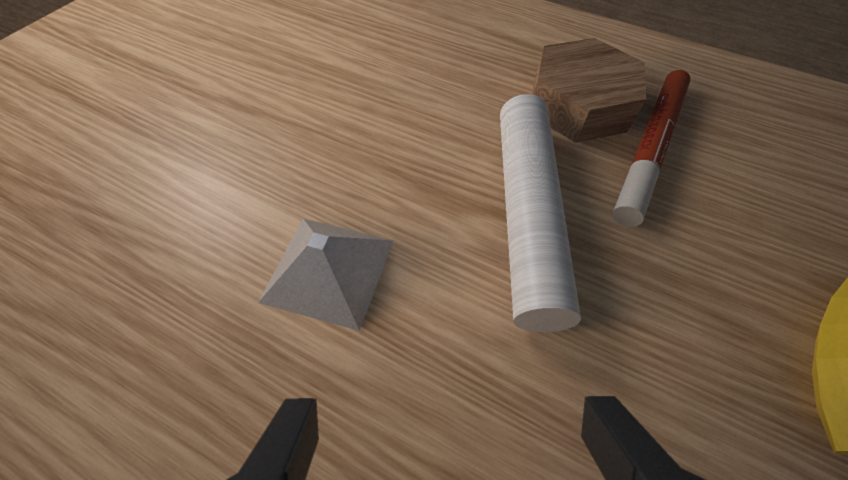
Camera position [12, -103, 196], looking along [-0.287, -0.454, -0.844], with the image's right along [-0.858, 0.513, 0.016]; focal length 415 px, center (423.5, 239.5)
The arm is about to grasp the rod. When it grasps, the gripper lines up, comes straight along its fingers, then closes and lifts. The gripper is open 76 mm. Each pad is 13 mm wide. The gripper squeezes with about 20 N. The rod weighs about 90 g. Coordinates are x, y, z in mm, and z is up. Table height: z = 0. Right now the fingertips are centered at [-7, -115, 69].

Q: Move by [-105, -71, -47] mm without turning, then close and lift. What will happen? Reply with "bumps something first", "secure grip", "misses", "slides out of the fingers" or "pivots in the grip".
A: secure grip

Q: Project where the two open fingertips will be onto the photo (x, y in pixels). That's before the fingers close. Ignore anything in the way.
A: [467, 202] and [608, 203]

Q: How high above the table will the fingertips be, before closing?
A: 21 mm

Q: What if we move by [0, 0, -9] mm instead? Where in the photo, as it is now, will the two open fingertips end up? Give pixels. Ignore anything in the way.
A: [323, 424] and [572, 421]

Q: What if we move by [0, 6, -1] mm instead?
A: [326, 439] and [596, 436]

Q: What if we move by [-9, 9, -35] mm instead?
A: [371, 444] and [585, 442]

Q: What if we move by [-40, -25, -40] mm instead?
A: [402, 328] and [582, 327]

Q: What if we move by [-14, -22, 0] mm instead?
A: [330, 330] and [567, 329]

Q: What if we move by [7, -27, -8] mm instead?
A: [268, 359] and [501, 358]

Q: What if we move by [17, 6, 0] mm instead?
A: [268, 474] and [551, 470]
